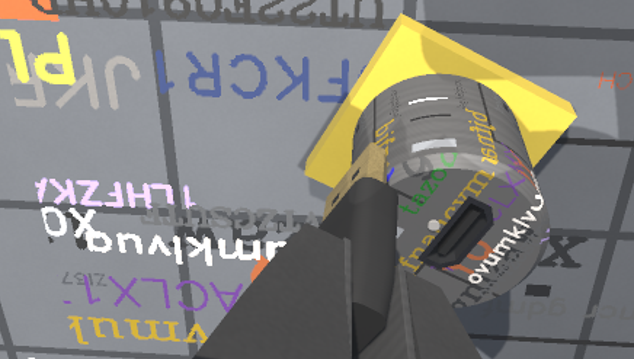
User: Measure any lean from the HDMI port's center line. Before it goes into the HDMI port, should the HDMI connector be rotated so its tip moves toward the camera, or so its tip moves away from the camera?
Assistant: It should be rotated so its tip moves away from the camera.

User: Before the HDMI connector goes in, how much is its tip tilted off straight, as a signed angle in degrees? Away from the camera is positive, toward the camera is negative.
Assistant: -2°

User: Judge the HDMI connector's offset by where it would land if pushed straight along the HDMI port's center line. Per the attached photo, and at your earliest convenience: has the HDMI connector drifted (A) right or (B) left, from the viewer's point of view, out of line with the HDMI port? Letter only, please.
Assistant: B

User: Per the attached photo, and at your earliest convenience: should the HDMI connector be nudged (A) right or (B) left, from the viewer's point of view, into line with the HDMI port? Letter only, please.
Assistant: A

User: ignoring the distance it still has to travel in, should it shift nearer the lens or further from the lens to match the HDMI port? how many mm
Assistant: further from the lens, 15.6 mm

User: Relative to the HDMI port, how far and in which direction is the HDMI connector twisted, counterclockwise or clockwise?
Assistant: It's twisted 2° clockwise.

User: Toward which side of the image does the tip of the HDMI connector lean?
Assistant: Right

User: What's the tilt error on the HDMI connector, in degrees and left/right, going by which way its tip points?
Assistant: 3° right
